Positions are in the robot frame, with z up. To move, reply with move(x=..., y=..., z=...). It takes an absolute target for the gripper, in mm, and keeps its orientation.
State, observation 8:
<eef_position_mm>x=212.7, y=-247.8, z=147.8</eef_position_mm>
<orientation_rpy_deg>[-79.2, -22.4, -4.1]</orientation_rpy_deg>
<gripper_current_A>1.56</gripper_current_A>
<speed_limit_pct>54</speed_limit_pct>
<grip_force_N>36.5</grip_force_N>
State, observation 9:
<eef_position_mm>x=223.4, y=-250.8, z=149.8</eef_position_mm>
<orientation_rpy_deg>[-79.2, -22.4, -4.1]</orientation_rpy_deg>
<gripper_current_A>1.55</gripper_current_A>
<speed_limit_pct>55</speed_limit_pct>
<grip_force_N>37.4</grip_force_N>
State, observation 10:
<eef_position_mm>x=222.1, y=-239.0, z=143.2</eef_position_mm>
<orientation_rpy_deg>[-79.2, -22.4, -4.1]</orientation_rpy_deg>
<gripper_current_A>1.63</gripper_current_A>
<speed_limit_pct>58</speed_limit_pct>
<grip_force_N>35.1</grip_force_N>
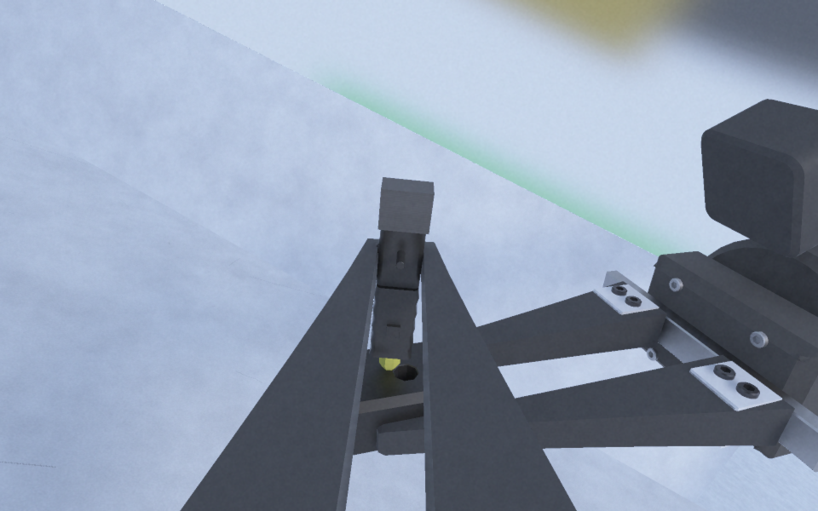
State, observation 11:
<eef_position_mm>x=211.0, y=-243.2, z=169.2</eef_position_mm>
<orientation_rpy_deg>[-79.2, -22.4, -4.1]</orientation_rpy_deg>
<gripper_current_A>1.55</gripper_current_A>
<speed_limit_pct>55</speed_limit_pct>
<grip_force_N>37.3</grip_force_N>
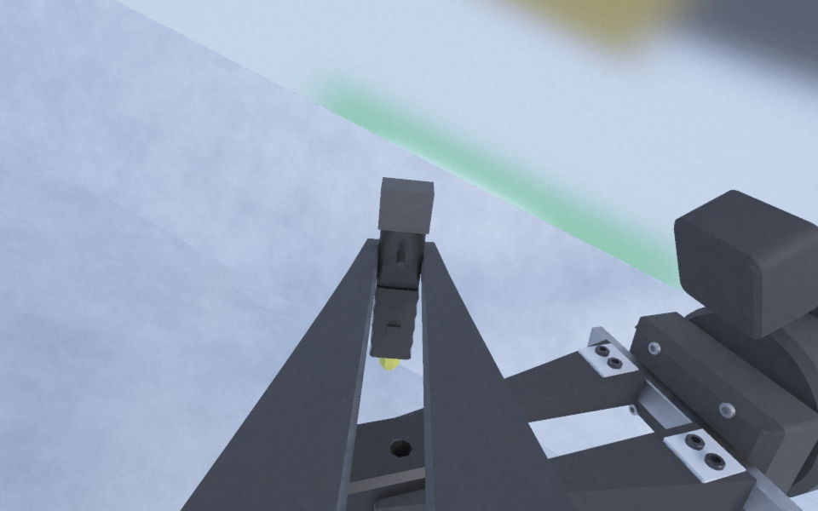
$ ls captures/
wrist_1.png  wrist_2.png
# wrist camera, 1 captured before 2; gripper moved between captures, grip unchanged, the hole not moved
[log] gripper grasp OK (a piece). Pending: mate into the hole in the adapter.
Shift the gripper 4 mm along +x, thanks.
move(x=215.0, y=-243.2, z=169.2)

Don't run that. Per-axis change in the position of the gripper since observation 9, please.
x=-12.4, y=7.6, z=19.4
